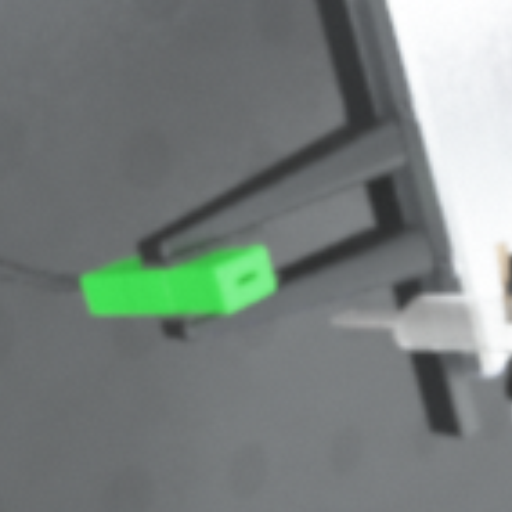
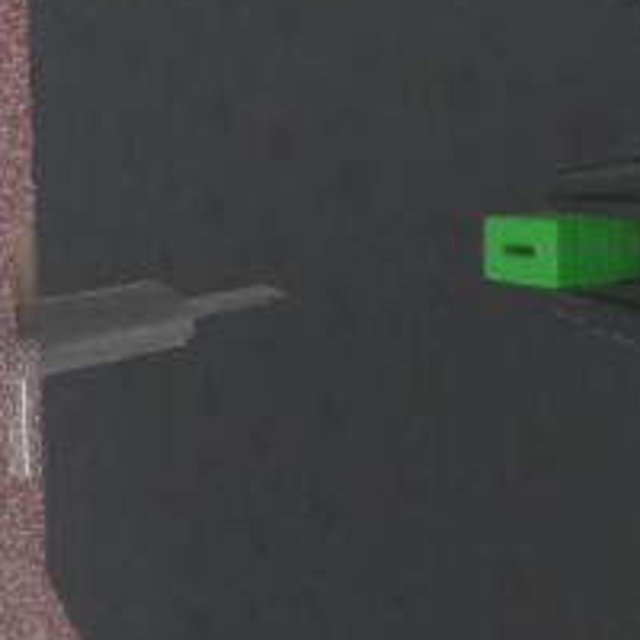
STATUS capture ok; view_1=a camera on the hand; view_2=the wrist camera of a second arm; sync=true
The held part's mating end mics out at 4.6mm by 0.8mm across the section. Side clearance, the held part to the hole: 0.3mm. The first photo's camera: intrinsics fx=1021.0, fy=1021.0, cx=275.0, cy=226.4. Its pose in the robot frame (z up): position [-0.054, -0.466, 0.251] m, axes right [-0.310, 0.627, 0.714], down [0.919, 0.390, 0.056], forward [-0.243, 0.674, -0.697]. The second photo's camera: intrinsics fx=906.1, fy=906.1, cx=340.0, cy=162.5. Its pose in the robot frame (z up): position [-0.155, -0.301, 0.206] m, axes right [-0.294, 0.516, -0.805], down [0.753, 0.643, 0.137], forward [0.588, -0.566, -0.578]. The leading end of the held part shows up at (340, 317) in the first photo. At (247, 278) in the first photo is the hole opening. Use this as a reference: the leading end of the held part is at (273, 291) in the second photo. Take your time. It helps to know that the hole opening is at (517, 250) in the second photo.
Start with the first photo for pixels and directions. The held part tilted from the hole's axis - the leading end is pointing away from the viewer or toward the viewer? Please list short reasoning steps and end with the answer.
Leading end at (340, 317)
20 mm back along its center line: (457, 322)
If it were straight, that would be at (451, 316)
The difference has a component of 6.9 px away from the viewer
At about 4.57 px/mm, that's 6.9 / 4.57 = 1.5 mm
Its rear end leans asin(1.5 / 20) = 4° that way, so its leading end points toward the viewer
Final answer: Toward
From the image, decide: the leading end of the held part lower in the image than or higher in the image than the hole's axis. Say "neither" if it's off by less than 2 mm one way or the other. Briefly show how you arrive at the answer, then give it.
Leading end at (340, 317), hole at (247, 278)
Gap along the axis ≈ 29.4 mm
Pushed straight in, it lands at (211, 319)
Its miss has a component of 39.7 px toward the bottom of the picture
Scale that way ≈ 5.89 px/mm
Offset = 39.7 / 5.89 = 6.7 mm
Final answer: Lower
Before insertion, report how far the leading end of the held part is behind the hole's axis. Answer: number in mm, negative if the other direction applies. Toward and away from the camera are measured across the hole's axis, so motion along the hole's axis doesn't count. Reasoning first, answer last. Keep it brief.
The first photo: leading end at (340, 317), hole at (247, 278)
The second photo: leading end at (273, 291), hole at (517, 250)
Let g be the gap along the axis, d the offset away from the first photo's camera, and s the offset downward in the first photo
s ≈ 6.7 mm
In the first photo it looks 13.3 mm out along the axis: 0.67 g + 0.74 d - 0.02 s = 13.3
In the second photo it looks 27.7 mm out along the axis: 0.69 g - 0.65 d + 0.33 s = 27.7
Solving: g = 29.2 mm, d = -8.3 mm
Final answer: -8.3
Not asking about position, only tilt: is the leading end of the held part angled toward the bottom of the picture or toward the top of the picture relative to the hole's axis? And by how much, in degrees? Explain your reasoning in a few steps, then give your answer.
Leading end at (340, 317)
20 mm back along its center line: (457, 322)
If it were straight, that would be at (451, 316)
The difference has a component of 6.6 px toward the bottom of the picture
At about 7.56 px/mm, that's 6.6 / 7.56 = 0.9 mm
Its rear end leans asin(0.9 / 20) = 3° that way, so its leading end points toward the top of the picture
Final answer: Up, 3°
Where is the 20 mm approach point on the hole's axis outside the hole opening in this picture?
(330, 273)
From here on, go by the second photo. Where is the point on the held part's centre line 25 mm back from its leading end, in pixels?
(61, 332)
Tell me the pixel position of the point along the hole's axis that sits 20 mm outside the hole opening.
(392, 261)
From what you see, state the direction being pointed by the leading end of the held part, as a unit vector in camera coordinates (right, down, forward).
[0.77, -0.07, 0.63]
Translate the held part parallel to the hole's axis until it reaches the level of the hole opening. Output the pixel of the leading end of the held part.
(461, 273)
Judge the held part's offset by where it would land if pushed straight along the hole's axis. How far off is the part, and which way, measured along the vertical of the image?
2.2 mm toward the bottom
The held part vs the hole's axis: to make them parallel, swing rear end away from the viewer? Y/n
Yes
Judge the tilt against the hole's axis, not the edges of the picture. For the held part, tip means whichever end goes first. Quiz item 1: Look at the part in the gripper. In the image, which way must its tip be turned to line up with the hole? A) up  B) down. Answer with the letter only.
B
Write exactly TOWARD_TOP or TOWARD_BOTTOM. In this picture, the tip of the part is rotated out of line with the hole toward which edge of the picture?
TOWARD_TOP
